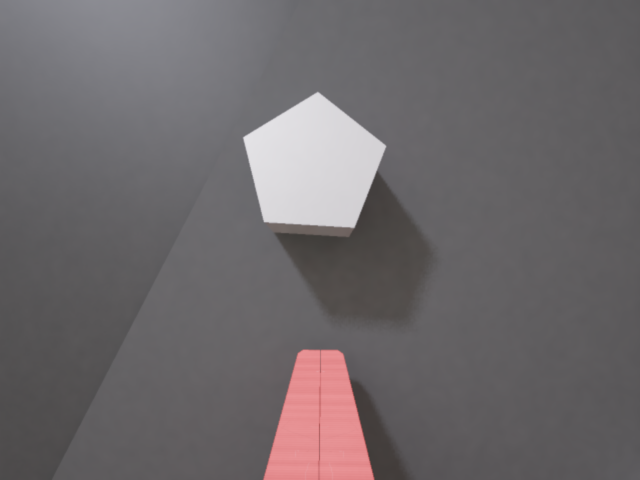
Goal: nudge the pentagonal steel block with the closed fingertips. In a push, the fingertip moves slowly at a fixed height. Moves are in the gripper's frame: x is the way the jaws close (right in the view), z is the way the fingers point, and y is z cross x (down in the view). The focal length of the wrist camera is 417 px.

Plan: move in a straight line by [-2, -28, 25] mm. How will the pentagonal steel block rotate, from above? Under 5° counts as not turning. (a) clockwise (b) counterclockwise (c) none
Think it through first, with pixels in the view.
The push goes from [320, 359] to [316, 219].
In the view, it goes mostly up.
The center of mass is at [313, 174]. Projected to the push's height, it's at [314, 179].
The push's line passes through the center of mass.
Pushing up, through the center of mass, slides it with almost no turn.
Answer: c
